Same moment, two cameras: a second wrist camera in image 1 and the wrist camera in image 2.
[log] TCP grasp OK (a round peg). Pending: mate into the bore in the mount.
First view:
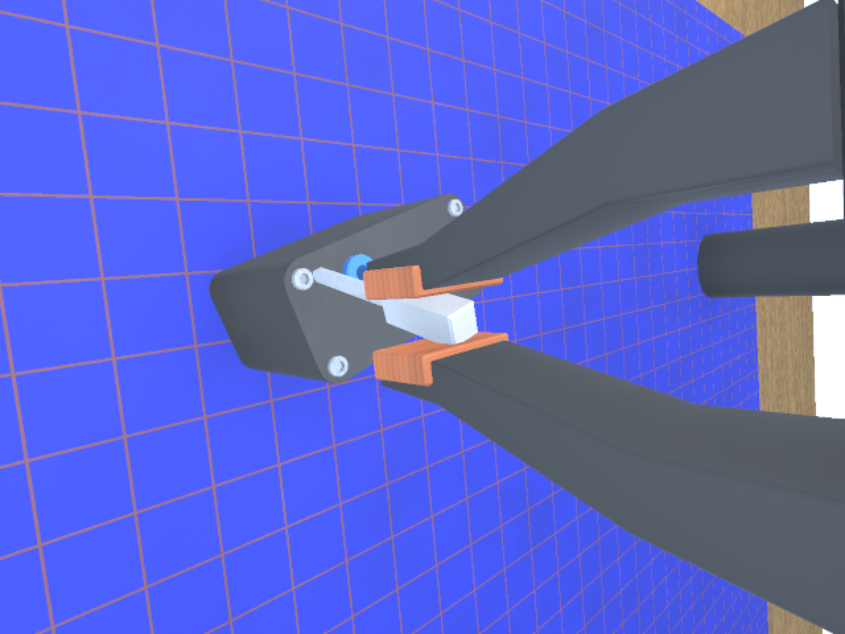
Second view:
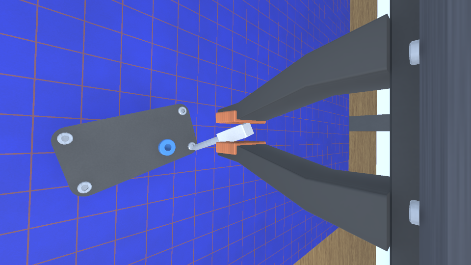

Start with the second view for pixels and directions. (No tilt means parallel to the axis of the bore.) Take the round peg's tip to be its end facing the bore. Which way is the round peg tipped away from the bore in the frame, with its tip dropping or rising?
dropping
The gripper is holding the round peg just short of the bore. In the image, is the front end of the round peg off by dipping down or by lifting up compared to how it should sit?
down
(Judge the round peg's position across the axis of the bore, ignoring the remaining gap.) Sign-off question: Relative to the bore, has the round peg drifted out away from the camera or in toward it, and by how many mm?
Out away from the camera, 17.5 mm
